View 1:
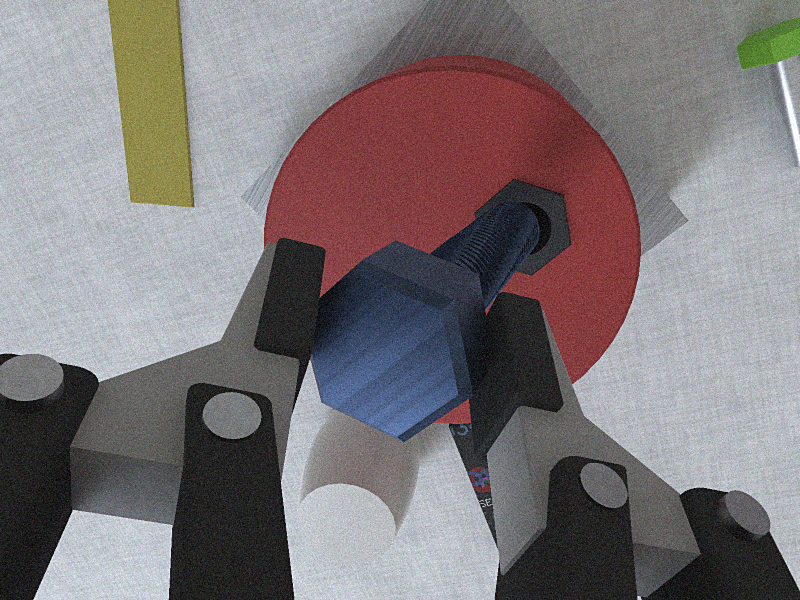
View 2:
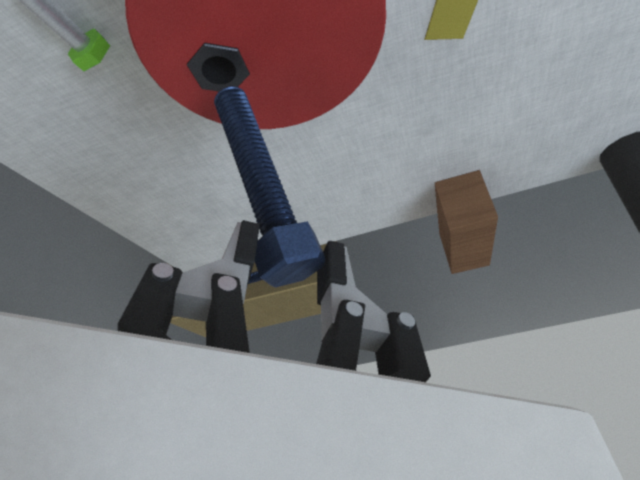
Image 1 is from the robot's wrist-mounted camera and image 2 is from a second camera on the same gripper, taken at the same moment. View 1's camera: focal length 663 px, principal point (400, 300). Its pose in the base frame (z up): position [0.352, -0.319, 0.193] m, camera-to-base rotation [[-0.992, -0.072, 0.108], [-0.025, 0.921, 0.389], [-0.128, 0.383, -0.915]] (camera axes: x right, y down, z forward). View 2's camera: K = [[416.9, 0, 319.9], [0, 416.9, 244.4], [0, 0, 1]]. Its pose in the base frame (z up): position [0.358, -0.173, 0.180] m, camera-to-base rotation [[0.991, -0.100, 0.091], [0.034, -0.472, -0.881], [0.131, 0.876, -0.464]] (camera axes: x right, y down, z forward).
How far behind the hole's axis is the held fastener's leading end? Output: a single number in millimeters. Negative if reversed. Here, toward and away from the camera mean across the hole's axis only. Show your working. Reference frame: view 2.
View 2: tip at (230, 98), hole at (219, 70)
View 1: tip at (511, 229), hole at (523, 229)
Let g be the gap along the axis, d the offset away from view 2's camera, and s the offset to the right in view 2
s ≈ 3.5 mm
In view 2 it looks 8.9 mm out along the axis: 0.63 g + 0.78 d - 0.01 s = 8.9
In view 1 it looks -0.4 mm out along the axis: 0.29 g - 0.89 d - 0.35 s = -0.4
Solving: g = 10.9 mm, d = 2.6 mm
Final answer: 2.6
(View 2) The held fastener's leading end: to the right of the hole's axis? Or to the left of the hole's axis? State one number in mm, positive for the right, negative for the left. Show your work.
Tip at (230, 98), hole at (219, 70)
Gap along the axis ≈ 10.9 mm
Pushed straight in, it lands at (229, 77)
Its miss has a component of 10.0 px to the right
Scale that way ≈ 2.82 px/mm
Offset = 10.0 / 2.82 = 3.5 mm
Final answer: 3.5
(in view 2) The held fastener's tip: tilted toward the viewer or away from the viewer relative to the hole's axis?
toward
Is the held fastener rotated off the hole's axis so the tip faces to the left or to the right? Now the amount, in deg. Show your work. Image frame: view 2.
Tip at (230, 98)
50 mm back along its center line: (274, 215)
If it were straight, that would be at (235, 217)
The difference has a component of 39.6 px to the right
At about 3.3 px/mm, that's 39.6 / 3.3 = 12.0 mm
Its back end leans asin(12.0 / 50) = 14° that way, so its tip points to the left
Final answer: left, 14°
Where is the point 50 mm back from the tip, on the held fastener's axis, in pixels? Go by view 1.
(436, 303)
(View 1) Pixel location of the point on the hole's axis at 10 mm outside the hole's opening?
(525, 243)
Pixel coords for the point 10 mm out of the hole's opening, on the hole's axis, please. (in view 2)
(219, 90)
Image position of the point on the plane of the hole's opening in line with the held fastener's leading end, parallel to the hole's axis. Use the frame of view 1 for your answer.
(509, 215)
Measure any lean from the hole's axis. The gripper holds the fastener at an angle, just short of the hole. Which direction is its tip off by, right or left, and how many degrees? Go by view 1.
Right, 12 degrees
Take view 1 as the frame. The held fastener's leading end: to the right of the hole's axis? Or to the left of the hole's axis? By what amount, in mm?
left, 2.5 mm
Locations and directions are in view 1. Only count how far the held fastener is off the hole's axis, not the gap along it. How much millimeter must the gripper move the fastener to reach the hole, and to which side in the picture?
2.5 mm to the right
